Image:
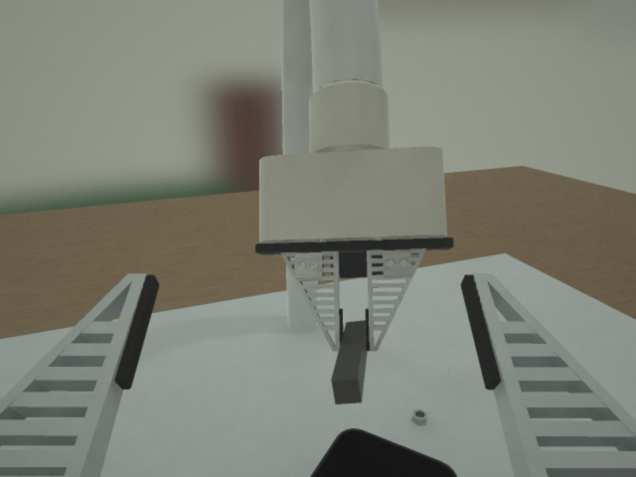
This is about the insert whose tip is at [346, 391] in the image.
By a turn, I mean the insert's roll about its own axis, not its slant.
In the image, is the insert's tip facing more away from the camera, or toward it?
toward
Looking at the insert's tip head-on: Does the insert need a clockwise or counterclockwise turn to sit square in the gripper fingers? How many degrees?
clockwise, 6°
